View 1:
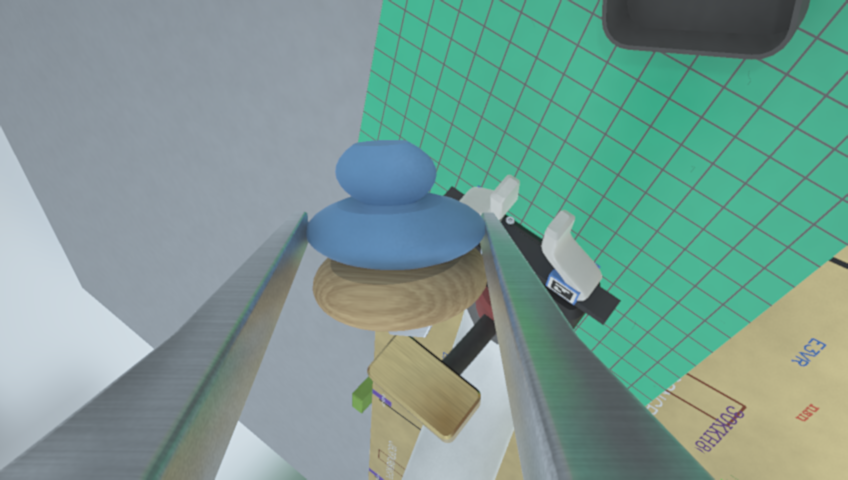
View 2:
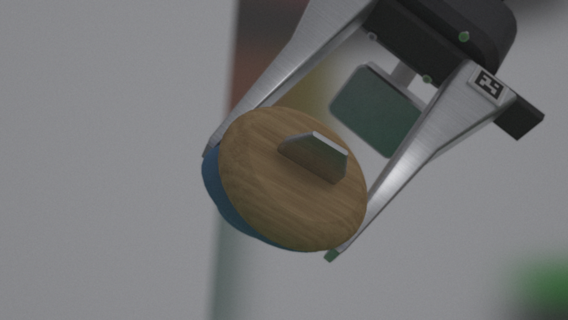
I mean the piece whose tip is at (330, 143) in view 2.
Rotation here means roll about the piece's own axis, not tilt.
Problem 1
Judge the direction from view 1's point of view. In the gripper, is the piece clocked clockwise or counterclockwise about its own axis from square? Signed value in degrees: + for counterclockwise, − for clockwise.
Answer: -18

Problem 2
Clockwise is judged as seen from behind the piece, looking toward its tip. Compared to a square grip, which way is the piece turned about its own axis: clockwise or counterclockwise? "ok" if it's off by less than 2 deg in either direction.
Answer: clockwise

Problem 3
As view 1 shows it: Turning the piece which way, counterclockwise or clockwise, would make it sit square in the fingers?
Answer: counterclockwise

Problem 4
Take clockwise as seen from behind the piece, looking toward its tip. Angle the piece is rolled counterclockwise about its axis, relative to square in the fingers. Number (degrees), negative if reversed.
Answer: -18
